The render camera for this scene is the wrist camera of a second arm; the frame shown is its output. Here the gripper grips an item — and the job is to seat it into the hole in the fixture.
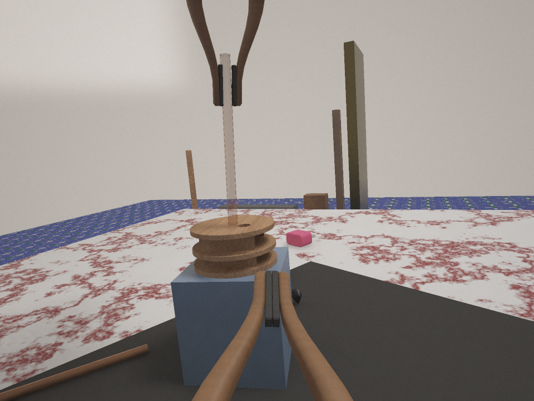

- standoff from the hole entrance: 0.0015 m
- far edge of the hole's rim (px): [243, 223]
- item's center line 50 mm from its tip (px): [230, 162]
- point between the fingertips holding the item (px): [227, 106]

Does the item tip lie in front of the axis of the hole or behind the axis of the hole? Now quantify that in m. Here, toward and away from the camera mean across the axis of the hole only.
Hard to tell from this view: somewhere between 0.0050 m in front and 0.0110 m behind. A closer look or another angle would help.
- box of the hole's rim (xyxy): [236, 223, 250, 227]
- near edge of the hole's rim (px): [243, 226]
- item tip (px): [232, 224]

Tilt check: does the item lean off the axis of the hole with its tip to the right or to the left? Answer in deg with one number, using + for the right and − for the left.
-3

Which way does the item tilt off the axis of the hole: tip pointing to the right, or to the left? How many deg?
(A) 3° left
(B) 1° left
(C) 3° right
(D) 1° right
A
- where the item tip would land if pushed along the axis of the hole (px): [233, 225]
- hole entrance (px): [243, 225]
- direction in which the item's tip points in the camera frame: [0.03, 0.98, 0.20]
